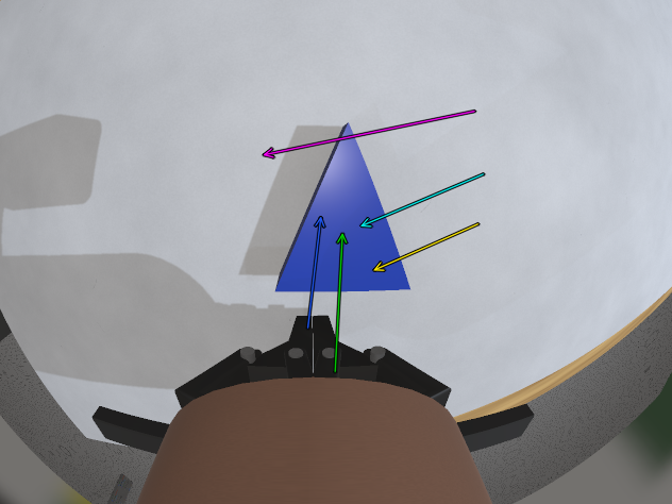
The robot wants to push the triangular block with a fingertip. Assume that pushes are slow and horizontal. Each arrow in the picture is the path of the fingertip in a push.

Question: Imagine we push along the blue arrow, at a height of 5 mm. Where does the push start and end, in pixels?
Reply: From (307, 328) to (320, 217)

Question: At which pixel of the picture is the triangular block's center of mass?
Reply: (343, 233)

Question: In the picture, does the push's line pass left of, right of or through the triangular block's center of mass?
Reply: Left of it

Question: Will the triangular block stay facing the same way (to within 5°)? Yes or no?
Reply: No
